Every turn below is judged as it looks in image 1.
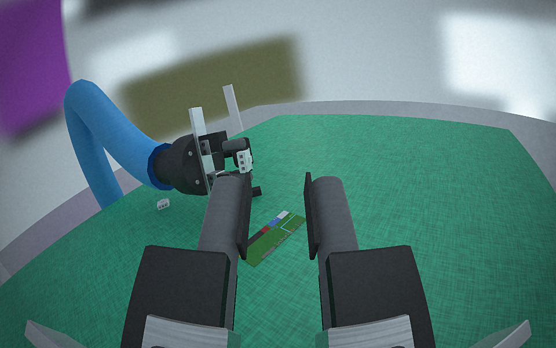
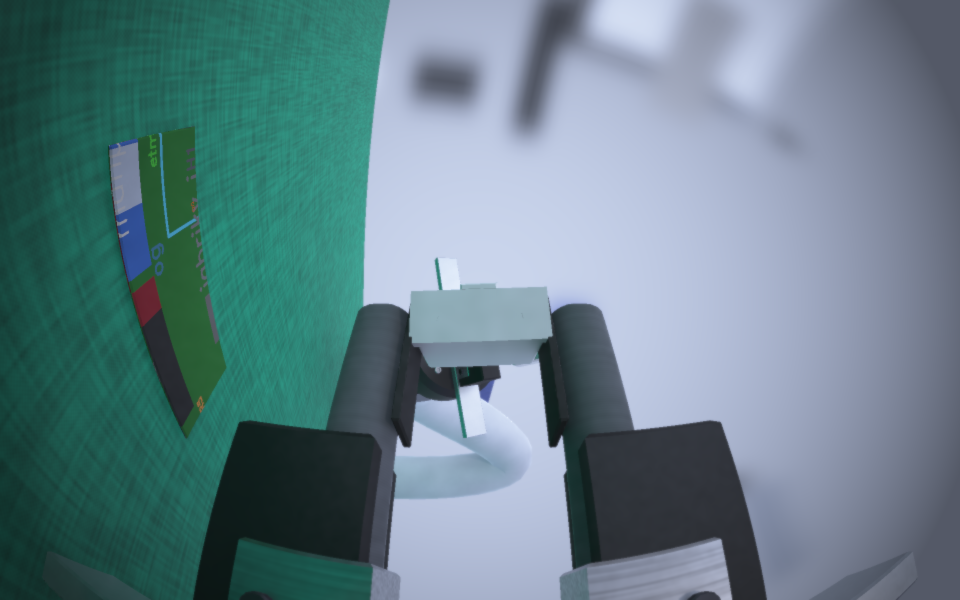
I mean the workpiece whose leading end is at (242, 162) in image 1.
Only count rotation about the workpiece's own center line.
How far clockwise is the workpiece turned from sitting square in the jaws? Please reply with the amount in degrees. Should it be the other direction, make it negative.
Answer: 2
